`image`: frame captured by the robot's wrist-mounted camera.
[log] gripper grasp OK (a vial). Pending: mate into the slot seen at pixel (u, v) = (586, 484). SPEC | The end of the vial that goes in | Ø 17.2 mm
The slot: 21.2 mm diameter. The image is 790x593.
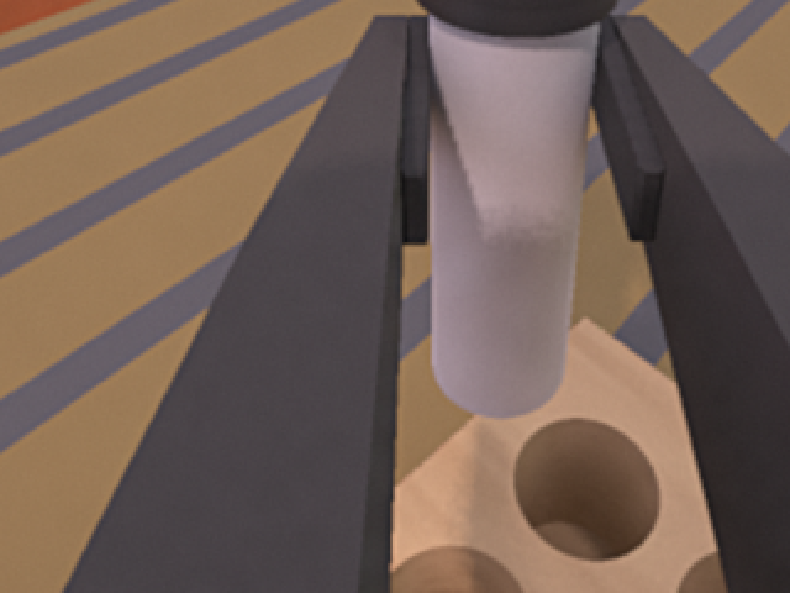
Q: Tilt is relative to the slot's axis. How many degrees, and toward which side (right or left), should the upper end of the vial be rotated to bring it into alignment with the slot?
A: 2° to the right
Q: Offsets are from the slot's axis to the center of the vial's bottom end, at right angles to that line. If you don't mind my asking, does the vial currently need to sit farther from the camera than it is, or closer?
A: farther
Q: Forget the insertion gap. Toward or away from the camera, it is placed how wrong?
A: Too much toward the camera
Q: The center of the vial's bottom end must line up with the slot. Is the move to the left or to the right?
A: right
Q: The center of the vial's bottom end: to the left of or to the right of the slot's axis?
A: left
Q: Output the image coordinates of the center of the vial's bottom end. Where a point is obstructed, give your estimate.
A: (498, 364)
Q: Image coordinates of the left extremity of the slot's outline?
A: (514, 468)
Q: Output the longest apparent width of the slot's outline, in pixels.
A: 155
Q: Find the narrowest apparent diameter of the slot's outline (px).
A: 134
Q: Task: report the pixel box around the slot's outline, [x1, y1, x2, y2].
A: [513, 418, 660, 561]
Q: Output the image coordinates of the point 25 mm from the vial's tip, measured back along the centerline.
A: (505, 215)
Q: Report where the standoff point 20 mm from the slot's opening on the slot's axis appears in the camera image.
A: (604, 392)
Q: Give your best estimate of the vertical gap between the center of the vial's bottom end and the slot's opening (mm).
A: 25.1
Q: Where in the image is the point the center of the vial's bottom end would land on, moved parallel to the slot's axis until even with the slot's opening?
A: (487, 482)
